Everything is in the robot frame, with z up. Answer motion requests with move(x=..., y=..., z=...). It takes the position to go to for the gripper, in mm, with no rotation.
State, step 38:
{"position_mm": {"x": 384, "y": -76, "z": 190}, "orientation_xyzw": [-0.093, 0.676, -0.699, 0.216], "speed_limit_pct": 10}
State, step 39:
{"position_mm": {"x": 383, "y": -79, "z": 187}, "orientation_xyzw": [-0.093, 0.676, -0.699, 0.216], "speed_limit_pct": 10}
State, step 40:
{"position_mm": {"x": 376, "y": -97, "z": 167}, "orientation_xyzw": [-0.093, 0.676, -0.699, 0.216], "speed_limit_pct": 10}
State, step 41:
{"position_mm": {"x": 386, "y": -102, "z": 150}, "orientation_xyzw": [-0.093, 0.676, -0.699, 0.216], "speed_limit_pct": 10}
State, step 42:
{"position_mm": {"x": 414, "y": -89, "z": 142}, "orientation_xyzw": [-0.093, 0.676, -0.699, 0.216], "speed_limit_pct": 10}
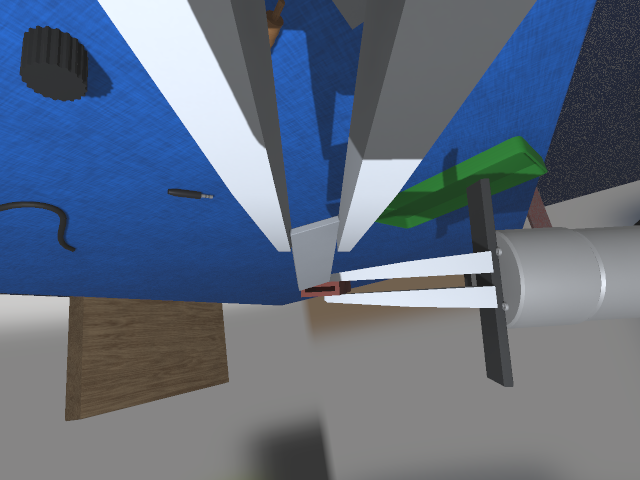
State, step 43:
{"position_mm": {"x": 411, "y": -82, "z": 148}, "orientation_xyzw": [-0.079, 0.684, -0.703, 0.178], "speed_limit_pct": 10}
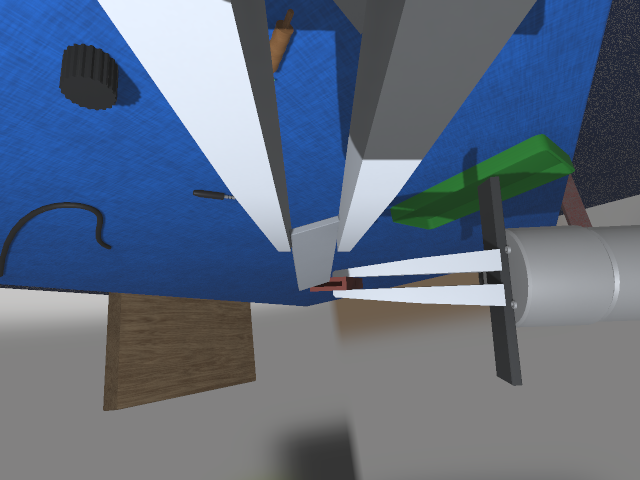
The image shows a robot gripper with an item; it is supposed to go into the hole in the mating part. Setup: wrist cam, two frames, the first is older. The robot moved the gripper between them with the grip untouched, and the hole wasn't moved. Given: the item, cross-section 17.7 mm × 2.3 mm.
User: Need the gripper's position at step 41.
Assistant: {"x": 386, "y": -102, "z": 150}
